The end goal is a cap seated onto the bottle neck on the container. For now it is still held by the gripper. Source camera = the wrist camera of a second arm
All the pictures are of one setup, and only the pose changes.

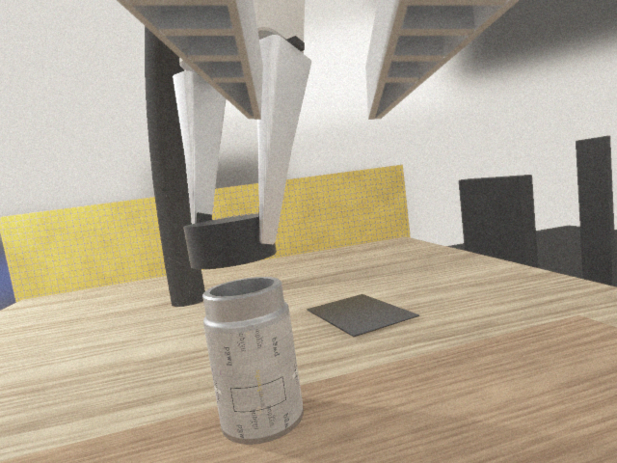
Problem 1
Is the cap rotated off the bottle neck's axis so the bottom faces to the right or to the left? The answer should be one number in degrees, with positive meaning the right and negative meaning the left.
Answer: 0.7

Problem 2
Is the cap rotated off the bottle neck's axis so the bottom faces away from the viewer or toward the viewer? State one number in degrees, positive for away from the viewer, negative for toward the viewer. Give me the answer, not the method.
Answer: -0.2

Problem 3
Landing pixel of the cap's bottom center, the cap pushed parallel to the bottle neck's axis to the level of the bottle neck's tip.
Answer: [239, 287]

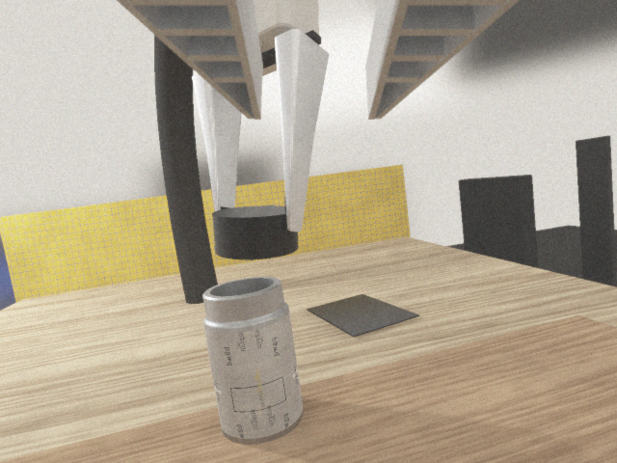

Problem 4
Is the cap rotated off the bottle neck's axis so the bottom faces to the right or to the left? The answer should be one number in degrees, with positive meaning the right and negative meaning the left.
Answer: -5.0

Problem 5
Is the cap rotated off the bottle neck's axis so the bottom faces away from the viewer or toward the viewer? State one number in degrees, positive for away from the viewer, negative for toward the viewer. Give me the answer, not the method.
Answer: 5.0

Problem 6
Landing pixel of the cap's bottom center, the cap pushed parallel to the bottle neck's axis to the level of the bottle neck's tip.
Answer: [262, 281]

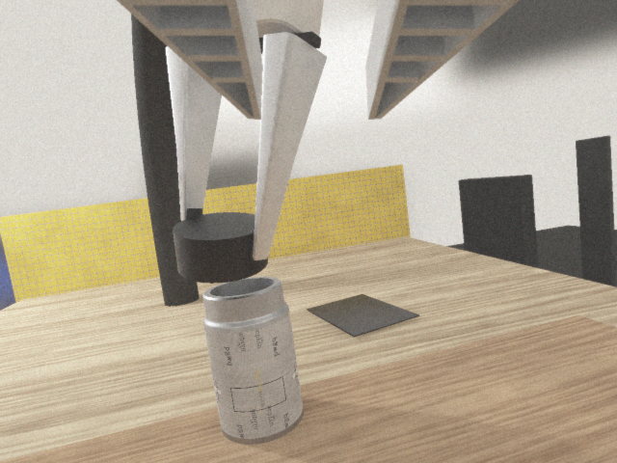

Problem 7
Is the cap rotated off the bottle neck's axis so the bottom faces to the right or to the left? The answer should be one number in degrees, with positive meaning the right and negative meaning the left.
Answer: -3.7

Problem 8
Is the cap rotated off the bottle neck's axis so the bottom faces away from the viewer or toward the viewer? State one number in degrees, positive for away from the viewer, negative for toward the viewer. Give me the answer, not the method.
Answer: 13.1

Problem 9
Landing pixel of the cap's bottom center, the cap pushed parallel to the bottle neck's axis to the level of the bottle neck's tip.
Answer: [228, 292]

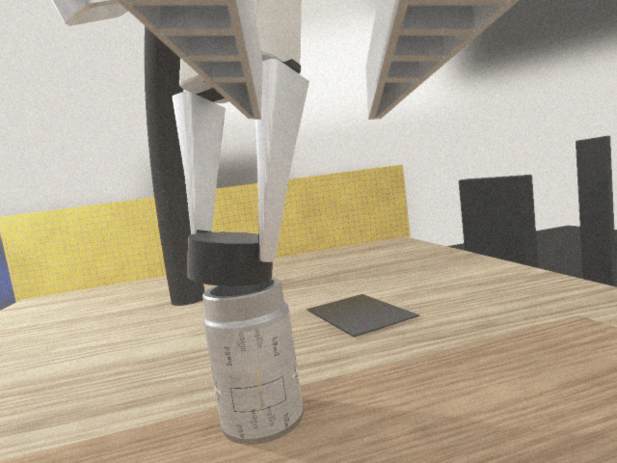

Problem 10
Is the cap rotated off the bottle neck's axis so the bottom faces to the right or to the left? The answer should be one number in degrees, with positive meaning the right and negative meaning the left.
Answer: -10.4

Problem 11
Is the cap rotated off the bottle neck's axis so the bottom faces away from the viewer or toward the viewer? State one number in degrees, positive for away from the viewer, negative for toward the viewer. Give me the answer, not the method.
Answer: 2.3

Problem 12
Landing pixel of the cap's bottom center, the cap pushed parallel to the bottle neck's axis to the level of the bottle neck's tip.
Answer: [232, 286]

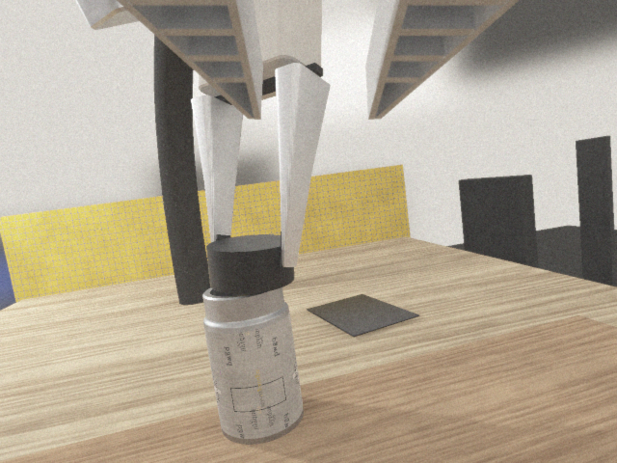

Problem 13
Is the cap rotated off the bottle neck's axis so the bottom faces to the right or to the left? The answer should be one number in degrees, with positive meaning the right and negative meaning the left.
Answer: -3.8

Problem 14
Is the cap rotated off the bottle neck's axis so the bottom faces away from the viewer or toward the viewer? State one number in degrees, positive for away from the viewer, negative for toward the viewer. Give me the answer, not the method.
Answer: 3.9

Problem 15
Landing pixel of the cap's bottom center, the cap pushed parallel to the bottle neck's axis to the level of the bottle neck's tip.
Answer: [253, 284]
